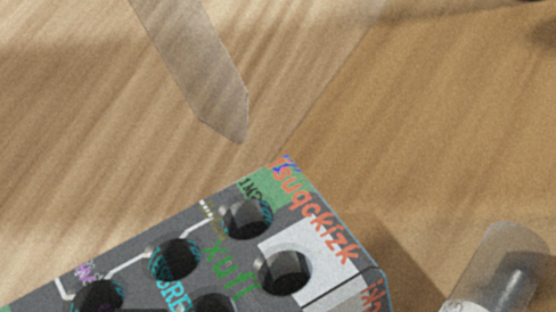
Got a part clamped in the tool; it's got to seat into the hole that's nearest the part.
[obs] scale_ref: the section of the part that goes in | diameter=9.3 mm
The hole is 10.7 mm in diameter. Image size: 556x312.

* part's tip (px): (241, 139)
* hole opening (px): (284, 269)
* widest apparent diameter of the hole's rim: 57 px
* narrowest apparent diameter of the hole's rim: 45 px
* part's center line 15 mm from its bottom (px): (204, 72)
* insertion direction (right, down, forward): [0.13, 0.71, 0.69]
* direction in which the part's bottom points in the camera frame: [0.31, 0.73, 0.61]
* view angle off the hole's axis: 37°
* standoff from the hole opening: 32 mm
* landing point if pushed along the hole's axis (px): (278, 252)
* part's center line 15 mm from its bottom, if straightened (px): (220, 74)

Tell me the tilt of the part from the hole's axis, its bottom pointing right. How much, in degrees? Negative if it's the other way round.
9

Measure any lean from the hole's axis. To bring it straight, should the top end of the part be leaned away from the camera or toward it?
Lean it 8 degrees toward the camera.

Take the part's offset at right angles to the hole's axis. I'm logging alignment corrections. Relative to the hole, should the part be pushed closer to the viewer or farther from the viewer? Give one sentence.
It should be pushed closer to the viewer.
